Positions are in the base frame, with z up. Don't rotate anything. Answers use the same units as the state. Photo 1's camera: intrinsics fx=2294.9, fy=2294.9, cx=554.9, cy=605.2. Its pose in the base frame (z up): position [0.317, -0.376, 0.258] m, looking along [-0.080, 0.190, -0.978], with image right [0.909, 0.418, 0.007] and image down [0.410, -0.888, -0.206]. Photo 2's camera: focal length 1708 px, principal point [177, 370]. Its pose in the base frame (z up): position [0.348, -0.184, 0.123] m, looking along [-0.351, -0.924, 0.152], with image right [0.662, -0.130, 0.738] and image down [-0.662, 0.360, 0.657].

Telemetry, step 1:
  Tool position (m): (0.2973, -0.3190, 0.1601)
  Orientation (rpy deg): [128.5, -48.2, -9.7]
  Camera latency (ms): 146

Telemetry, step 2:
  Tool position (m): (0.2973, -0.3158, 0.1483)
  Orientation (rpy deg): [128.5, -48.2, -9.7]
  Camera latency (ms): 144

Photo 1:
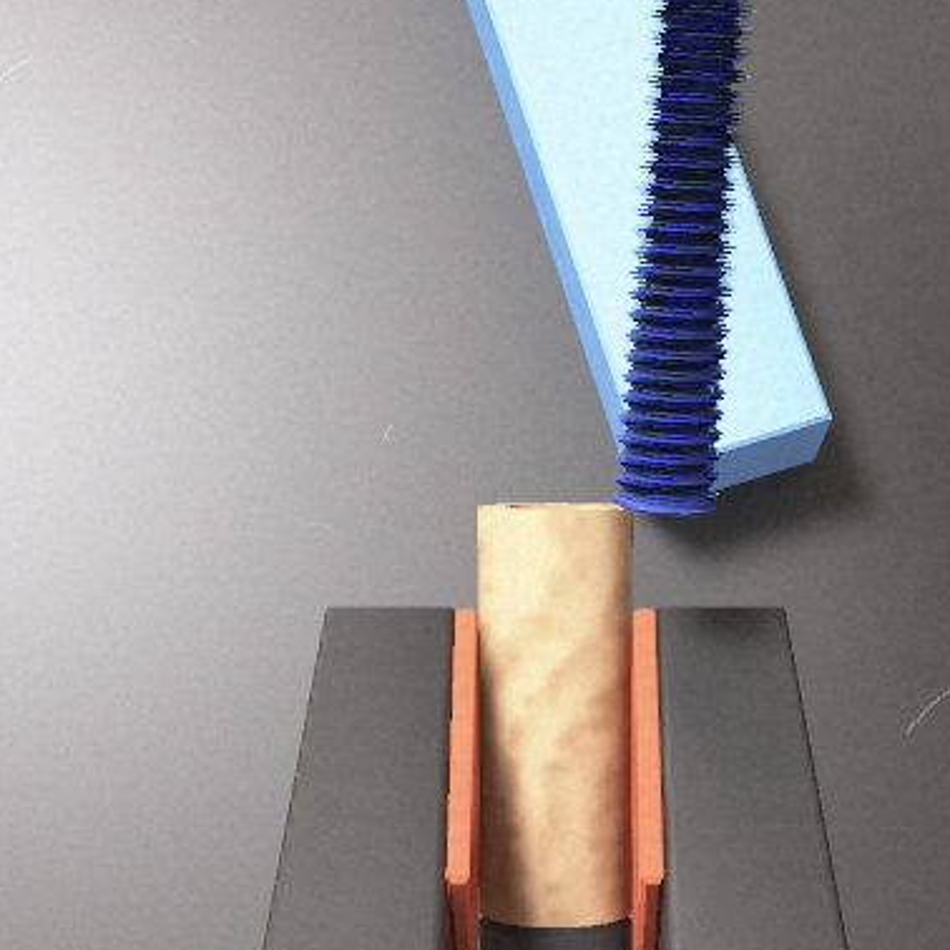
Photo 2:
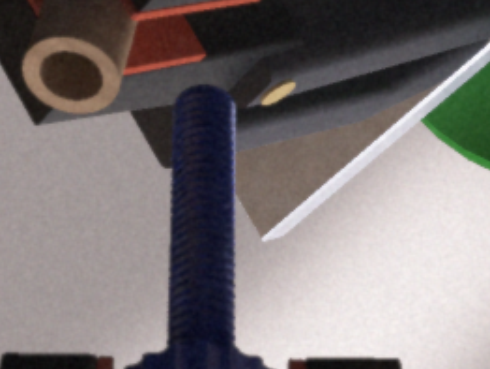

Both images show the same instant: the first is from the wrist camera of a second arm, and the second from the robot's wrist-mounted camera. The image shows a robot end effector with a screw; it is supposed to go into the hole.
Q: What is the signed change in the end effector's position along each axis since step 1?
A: (0.0000, 0.0032, -0.0118)
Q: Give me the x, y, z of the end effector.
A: (0.2973, -0.3158, 0.1483)
